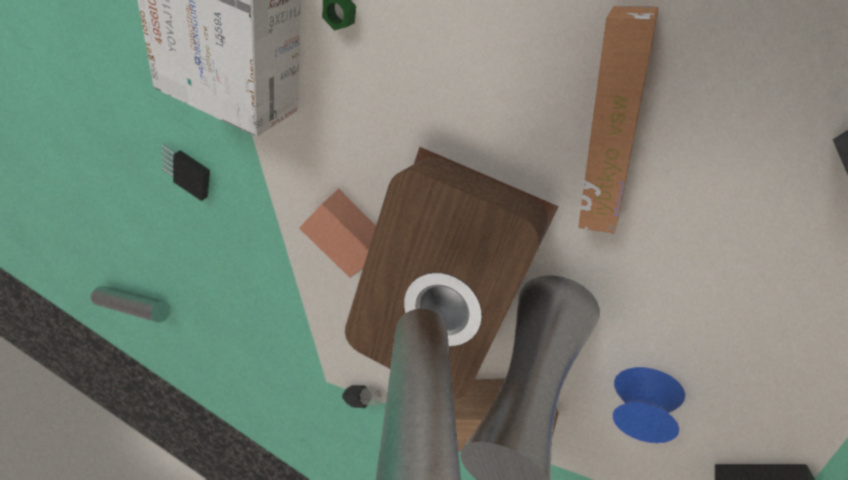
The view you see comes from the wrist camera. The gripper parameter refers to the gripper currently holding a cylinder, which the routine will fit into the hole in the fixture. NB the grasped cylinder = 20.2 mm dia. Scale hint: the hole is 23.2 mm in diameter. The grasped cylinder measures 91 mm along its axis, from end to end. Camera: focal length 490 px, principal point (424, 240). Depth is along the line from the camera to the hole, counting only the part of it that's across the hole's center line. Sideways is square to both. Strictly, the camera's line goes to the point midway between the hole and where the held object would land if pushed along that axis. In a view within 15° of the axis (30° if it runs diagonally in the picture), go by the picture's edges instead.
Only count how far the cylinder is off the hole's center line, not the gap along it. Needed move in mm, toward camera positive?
-12.0 mm

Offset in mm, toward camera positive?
12.0 mm

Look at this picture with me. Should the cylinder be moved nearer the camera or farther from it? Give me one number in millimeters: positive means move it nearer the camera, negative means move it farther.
-12.0 mm

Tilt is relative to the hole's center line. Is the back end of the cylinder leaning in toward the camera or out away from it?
toward

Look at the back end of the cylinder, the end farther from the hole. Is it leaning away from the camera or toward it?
Toward it

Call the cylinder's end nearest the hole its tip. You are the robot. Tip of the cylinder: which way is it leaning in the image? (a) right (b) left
b

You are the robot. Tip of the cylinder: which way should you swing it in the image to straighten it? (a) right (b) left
a

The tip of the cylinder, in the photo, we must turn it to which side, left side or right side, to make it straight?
right
